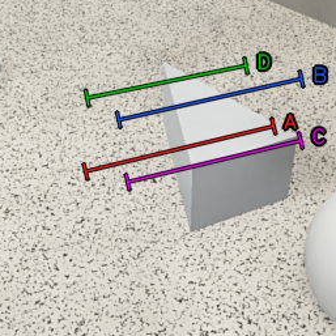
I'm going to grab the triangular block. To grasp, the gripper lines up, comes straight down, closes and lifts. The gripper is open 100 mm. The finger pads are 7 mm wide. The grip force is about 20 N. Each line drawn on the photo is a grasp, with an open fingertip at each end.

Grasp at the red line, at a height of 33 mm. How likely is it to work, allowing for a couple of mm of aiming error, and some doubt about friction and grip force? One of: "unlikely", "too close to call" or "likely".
likely
